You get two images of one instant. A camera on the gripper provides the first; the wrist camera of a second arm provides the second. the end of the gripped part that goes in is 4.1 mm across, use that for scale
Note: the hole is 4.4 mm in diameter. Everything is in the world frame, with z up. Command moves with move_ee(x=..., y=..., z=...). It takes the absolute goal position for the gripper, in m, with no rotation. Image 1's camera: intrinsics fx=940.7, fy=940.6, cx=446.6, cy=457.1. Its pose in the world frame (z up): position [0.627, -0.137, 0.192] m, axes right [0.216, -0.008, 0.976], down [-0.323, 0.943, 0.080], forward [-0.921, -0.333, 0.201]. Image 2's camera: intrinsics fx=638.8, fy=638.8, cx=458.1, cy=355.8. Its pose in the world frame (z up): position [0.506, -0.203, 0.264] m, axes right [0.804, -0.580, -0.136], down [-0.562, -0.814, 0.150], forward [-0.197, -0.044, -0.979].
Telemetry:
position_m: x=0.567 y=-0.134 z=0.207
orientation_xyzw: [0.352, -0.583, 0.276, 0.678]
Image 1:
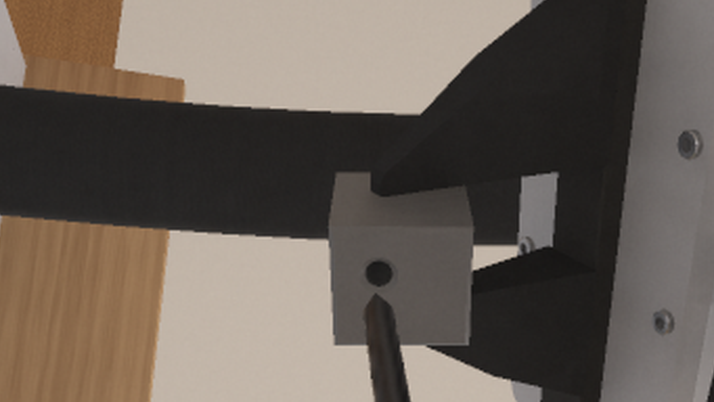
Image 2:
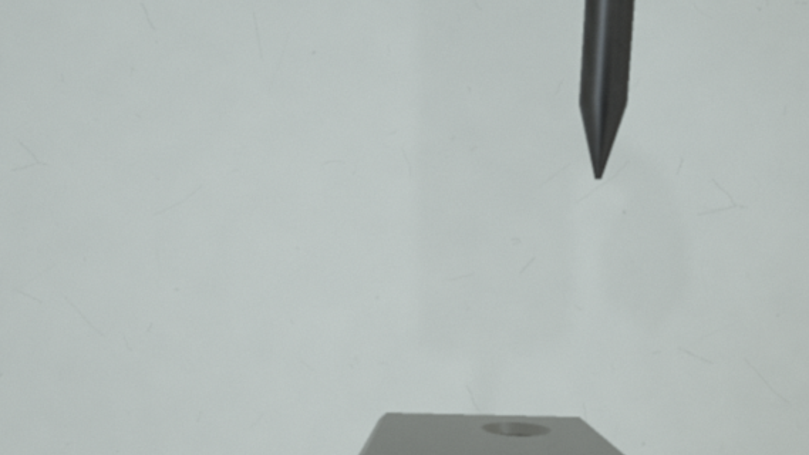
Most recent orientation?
[0.352, -0.583, 0.276, 0.678]
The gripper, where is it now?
x=0.567 y=-0.134 z=0.207
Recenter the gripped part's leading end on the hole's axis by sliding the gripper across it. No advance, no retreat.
move_ee(x=0.562, y=-0.130, z=0.208)
